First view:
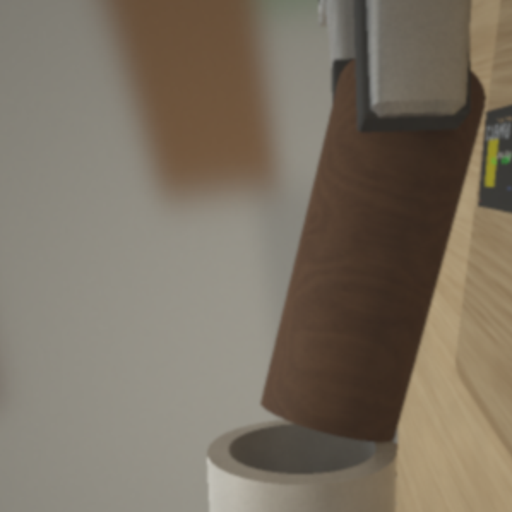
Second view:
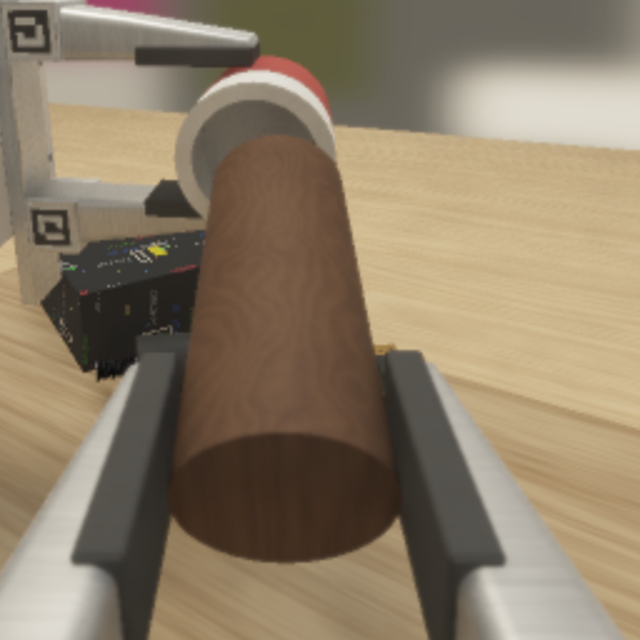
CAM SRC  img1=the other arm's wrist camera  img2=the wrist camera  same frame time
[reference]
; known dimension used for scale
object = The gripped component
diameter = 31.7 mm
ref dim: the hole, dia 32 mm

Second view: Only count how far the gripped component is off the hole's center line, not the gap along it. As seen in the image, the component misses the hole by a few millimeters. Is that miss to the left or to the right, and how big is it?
To the right, 7.0 mm
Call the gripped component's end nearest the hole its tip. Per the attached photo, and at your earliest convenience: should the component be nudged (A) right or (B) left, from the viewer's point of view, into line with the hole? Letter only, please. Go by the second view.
B
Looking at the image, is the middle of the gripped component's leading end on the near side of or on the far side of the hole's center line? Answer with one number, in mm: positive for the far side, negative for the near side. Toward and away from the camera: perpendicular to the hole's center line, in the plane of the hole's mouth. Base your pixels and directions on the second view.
4.5
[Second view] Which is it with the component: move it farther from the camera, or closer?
Move it closer to the camera, 4.5 mm.
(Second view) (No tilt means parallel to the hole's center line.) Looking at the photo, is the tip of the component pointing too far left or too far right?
It's pointing too far left.
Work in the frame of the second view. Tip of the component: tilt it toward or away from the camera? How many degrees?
Away, 13°
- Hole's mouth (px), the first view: [302, 444]
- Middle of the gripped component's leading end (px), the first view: [327, 418]
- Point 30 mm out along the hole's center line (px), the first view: [300, 306]
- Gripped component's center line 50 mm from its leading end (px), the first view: [382, 202]
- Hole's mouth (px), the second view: [254, 162]
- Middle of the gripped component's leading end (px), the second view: [277, 191]
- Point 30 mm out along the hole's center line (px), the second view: [240, 210]
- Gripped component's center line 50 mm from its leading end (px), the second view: [281, 366]
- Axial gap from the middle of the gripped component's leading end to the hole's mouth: 4.3 mm
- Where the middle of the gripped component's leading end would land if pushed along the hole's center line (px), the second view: [278, 184]
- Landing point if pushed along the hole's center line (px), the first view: [327, 435]
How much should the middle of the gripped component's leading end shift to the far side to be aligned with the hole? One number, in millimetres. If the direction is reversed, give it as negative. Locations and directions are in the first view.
-6.1
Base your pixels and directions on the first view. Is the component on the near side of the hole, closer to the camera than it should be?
No
